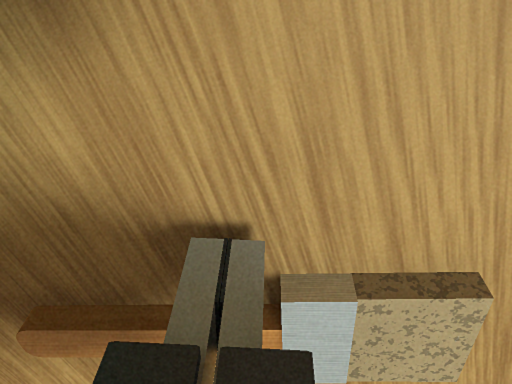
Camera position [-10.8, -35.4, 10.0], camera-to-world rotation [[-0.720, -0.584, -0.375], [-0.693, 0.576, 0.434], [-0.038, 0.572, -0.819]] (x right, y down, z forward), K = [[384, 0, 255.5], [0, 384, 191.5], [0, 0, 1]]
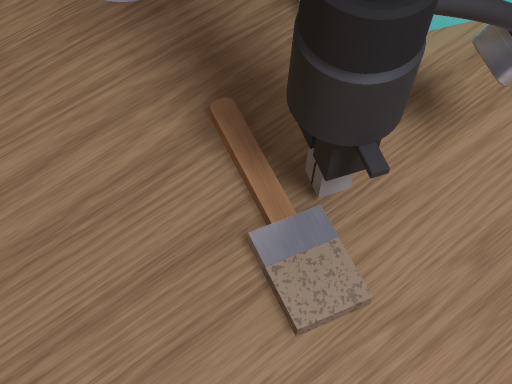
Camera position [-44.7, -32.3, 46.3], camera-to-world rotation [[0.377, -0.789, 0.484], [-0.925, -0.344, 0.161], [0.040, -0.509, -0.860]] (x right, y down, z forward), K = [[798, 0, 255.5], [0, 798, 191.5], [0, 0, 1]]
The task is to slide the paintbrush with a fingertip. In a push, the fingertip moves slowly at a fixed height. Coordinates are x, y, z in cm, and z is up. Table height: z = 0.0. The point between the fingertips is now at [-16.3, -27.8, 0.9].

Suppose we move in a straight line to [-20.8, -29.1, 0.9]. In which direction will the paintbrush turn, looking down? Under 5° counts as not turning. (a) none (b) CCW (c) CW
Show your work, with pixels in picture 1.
The push goes from [228, 263] to [343, 310].
In picture 1, it goes mostly right.
The center of mass is at [288, 331]. Projected to the push's height, it's at [288, 337].
The push's line passes above the center of mass.
Pushing right, above the center of mass, turns it clockwise.
Answer: c

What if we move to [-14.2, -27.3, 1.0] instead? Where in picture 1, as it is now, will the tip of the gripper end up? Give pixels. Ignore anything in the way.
[167, 240]
